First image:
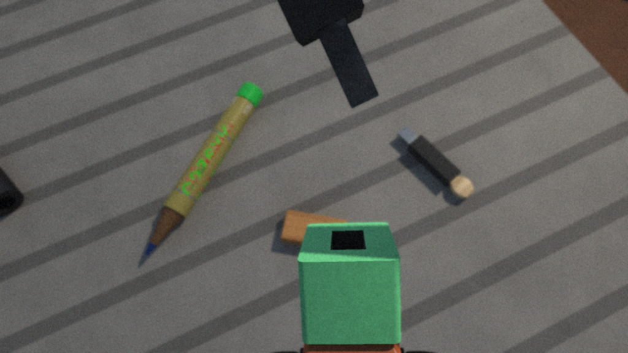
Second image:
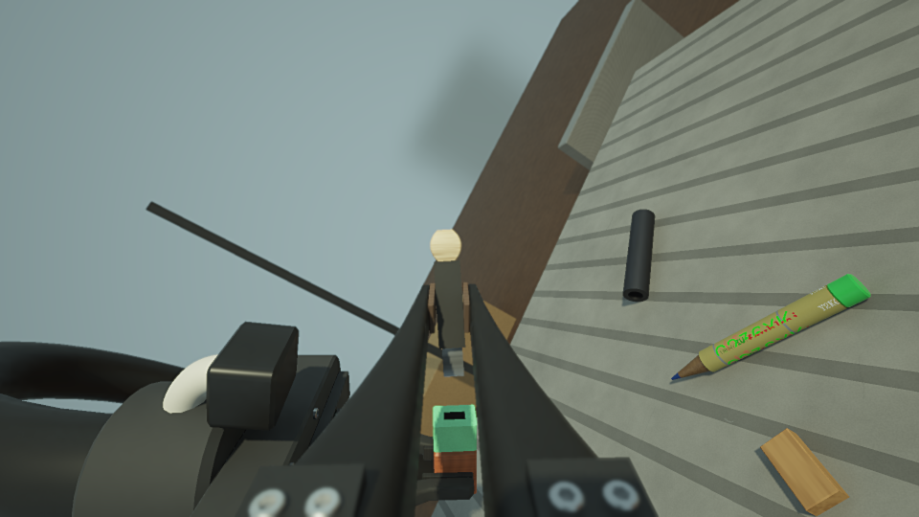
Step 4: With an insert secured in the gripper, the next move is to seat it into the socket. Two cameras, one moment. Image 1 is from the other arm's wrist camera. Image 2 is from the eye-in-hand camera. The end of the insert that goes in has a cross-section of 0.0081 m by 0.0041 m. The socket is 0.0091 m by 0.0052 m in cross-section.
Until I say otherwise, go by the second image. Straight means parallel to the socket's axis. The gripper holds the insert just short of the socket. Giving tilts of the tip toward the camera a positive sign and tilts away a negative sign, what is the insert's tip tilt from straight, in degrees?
+23.0°
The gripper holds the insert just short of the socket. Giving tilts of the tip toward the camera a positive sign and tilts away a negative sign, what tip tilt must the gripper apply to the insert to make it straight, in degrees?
-23.0°
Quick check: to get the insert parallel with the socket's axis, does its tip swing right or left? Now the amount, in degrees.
2.8° left
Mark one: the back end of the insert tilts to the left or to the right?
left
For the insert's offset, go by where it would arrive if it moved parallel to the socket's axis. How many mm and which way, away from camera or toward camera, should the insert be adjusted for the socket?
3.0 mm away from the camera.
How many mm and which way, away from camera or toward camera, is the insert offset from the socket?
3.0 mm toward the camera.
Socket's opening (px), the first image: (347, 239)
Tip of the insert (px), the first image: (363, 100)
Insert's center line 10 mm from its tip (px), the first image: (334, 36)
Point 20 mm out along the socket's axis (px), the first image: (343, 108)
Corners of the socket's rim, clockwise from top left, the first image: (331, 230), (363, 230), (366, 249), (330, 250)
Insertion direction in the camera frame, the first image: [0.05, 0.98, 0.18]
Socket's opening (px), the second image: (454, 415)
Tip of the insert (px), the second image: (453, 375)
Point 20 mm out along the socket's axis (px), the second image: (453, 373)
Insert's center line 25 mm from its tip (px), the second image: (449, 312)
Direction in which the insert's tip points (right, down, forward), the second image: [0.07, 0.99, -0.11]
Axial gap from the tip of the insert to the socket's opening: 21.0 mm
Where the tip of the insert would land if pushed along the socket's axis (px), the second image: (454, 420)
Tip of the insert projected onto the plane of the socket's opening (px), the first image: (367, 239)
